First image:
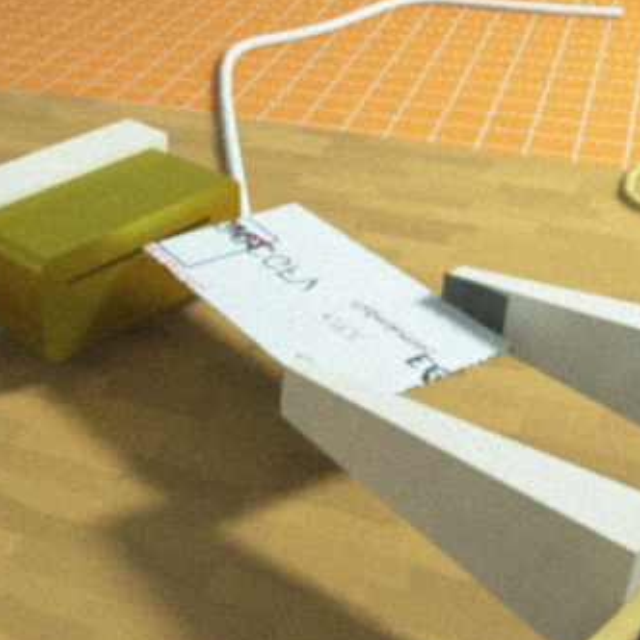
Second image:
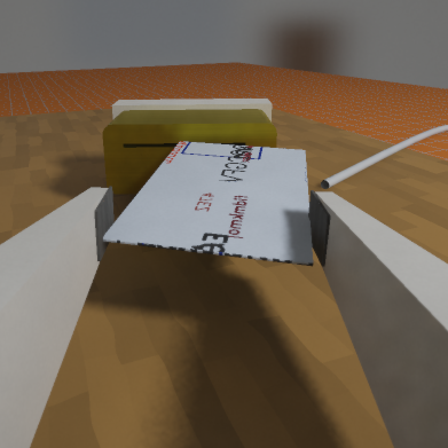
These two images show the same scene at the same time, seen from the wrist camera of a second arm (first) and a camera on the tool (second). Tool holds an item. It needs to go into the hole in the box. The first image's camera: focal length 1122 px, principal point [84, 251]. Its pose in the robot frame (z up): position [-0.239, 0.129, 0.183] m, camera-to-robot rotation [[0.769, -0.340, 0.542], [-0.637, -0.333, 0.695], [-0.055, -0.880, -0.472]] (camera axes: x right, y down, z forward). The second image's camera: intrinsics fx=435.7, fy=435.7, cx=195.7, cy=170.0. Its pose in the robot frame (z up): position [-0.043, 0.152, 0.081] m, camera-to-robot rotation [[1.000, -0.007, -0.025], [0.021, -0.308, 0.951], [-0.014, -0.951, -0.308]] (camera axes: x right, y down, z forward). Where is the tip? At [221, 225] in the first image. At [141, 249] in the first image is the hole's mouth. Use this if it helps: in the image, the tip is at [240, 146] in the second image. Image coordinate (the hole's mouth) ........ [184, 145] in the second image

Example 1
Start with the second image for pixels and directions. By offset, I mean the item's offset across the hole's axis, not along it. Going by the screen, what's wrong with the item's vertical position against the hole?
It's high

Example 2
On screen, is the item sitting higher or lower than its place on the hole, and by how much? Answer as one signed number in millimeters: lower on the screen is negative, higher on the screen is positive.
+2 mm

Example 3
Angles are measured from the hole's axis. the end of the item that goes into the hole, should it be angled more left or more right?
left

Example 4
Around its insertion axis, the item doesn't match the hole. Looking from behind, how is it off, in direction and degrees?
Clockwise by 2°

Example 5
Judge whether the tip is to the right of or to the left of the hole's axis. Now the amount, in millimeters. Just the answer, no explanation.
25 mm right

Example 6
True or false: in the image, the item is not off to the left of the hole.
True

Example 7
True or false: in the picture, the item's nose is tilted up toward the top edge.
True

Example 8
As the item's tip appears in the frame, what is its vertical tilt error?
Tip tilted up
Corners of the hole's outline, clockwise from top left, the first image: [68, 280], [208, 216], [208, 221], [69, 285]
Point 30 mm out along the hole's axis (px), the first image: [217, 286]
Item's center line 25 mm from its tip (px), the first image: [273, 263]
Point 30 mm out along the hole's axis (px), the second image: [180, 165]
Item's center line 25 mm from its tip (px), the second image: [233, 166]
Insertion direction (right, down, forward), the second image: [0.02, -0.31, 0.95]
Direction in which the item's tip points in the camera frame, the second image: [0.21, -0.36, 0.91]
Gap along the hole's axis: 7 mm
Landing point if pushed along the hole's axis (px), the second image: [239, 142]
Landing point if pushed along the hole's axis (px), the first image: [203, 217]

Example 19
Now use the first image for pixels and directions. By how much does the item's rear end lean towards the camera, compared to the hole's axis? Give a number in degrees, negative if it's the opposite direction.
7

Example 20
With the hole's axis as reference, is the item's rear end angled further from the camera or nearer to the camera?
Nearer

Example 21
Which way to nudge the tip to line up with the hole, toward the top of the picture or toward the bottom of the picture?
Down

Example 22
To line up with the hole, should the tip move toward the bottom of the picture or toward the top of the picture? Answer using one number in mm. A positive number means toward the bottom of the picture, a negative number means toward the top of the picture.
16
